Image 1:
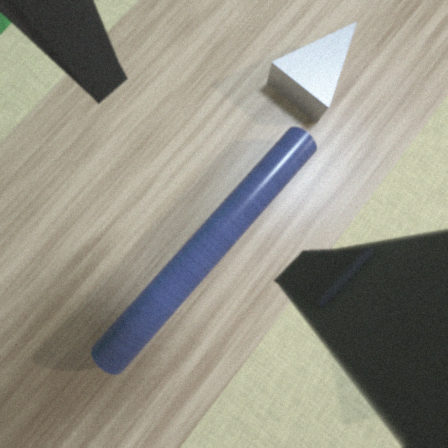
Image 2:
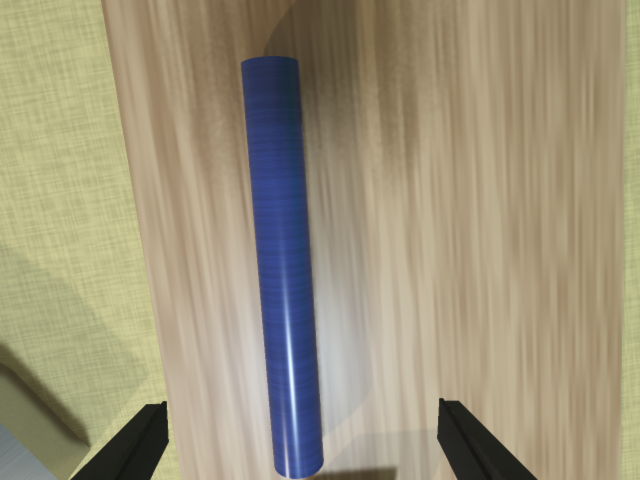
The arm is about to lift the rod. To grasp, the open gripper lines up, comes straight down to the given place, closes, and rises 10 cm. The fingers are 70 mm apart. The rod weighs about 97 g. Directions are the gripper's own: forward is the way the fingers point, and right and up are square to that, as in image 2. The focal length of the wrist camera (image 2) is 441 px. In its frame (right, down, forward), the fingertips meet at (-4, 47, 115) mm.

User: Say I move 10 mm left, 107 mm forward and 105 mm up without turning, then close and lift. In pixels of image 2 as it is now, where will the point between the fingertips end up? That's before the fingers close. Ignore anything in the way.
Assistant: (282, 80)

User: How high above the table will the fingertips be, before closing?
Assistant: 11 mm

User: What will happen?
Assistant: It's held firmly, and lifts cleanly.

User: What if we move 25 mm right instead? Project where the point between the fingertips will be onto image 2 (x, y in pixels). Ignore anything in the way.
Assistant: (400, 419)
